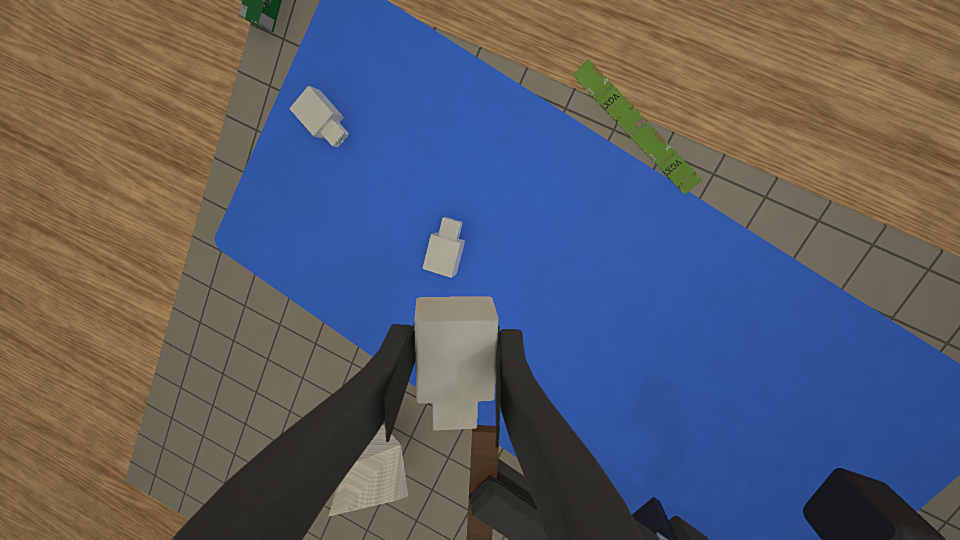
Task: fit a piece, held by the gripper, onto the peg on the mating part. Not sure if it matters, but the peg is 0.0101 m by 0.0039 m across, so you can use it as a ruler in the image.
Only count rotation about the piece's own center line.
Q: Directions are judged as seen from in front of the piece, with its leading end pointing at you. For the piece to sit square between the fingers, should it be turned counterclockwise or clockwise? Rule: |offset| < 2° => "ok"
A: counterclockwise
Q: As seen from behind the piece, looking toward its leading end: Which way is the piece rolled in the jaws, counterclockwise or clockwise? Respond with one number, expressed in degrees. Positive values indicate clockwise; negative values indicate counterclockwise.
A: -8
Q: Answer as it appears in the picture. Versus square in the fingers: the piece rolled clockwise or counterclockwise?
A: counterclockwise
